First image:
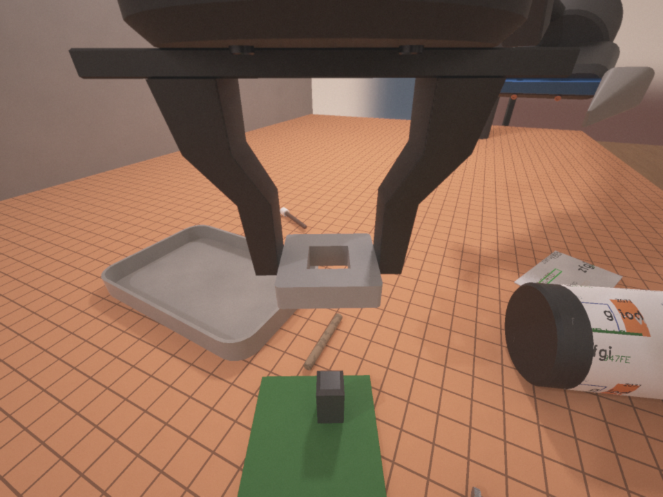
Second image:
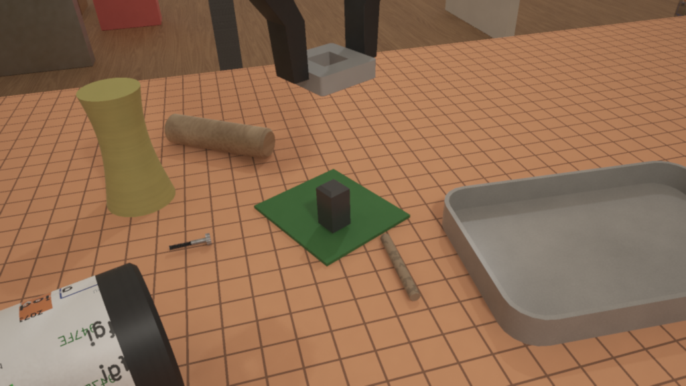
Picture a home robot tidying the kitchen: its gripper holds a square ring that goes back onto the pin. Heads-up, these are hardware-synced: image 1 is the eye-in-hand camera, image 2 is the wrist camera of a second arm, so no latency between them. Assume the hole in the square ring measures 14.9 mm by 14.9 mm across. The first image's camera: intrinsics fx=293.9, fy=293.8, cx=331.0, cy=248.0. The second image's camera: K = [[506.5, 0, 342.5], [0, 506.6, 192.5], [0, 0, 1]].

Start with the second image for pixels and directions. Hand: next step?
It's lined up and straight, so guide it straight on.
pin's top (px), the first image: [330, 380]
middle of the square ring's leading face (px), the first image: [328, 277]
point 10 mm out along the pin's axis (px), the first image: [330, 367]
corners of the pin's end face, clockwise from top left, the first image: [320, 371], [339, 371], [340, 389], [320, 389]
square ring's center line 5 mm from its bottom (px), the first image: [328, 266]
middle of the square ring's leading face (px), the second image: [327, 77]
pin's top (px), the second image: [332, 185]
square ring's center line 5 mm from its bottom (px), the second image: [327, 67]
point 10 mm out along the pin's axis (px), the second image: [331, 170]
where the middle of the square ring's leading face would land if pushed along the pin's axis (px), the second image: [332, 185]
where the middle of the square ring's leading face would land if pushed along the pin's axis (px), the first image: [329, 379]
